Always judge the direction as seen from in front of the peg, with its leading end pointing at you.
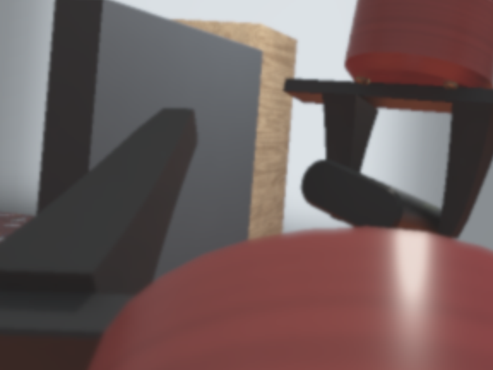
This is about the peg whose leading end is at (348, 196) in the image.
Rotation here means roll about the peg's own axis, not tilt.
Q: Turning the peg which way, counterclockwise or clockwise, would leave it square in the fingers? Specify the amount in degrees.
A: counterclockwise, 15.6 deg

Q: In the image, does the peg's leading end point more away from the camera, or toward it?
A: toward
